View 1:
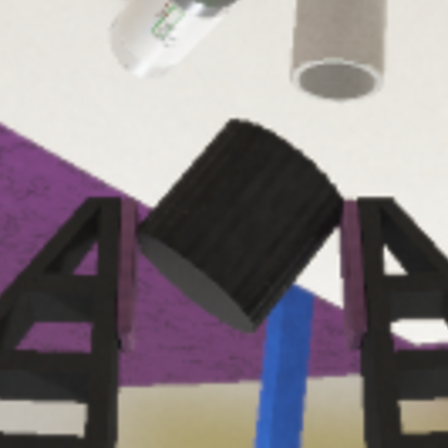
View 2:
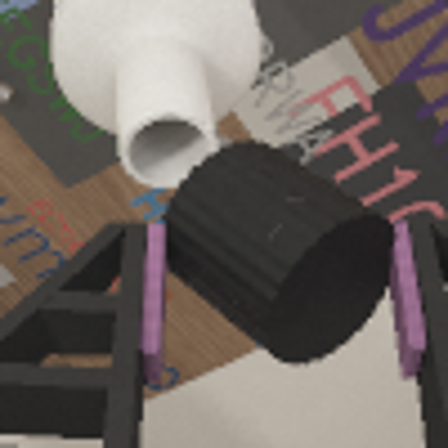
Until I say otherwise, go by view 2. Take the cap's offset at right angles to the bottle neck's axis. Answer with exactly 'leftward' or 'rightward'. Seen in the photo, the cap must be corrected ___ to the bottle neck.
leftward
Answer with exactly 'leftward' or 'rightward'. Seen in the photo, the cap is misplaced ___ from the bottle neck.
rightward
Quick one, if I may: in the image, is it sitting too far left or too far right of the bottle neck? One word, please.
right
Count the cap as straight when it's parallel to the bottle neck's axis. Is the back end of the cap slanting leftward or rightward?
It slants rightward.
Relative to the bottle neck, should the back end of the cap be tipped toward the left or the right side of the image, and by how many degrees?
Toward the left side, 32 degrees
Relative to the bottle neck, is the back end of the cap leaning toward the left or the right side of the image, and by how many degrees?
Toward the right side, 32 degrees
